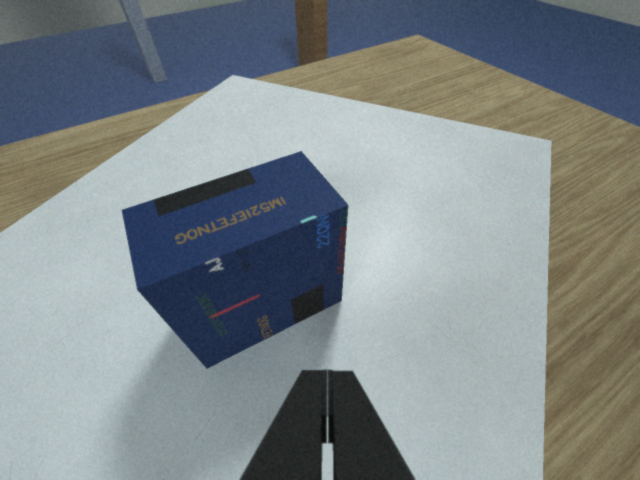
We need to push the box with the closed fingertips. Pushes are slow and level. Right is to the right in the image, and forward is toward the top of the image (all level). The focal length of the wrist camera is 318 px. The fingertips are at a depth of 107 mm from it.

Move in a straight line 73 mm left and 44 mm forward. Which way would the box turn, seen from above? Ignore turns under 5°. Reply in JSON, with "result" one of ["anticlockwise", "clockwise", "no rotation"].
{"result": "clockwise"}
